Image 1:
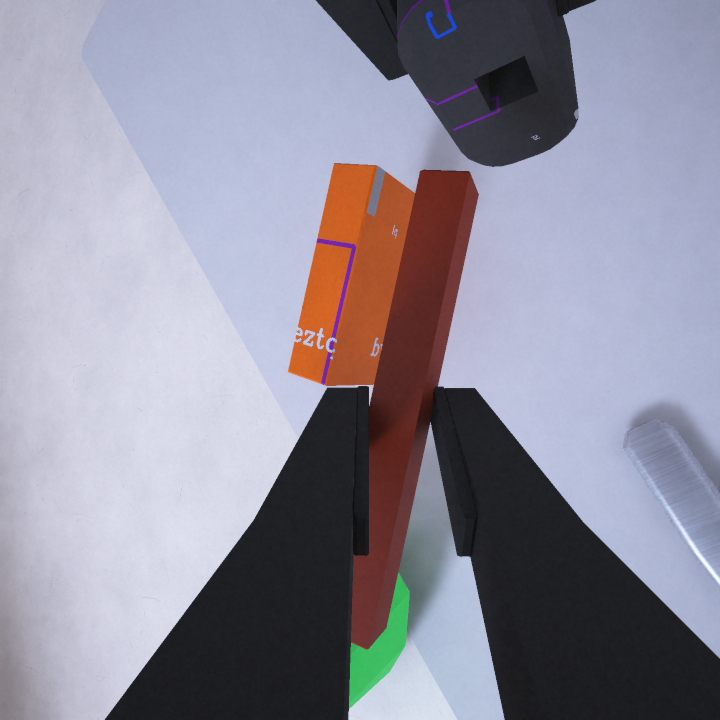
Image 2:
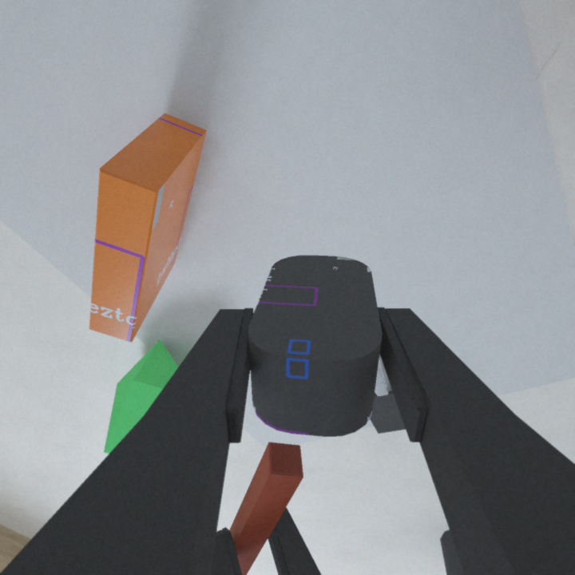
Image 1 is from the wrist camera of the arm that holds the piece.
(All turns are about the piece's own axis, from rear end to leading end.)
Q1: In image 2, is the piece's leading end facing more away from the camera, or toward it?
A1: toward
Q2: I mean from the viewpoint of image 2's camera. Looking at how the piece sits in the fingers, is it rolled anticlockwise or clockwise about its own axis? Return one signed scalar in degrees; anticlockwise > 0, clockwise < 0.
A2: -22
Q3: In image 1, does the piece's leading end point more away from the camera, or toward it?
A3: away
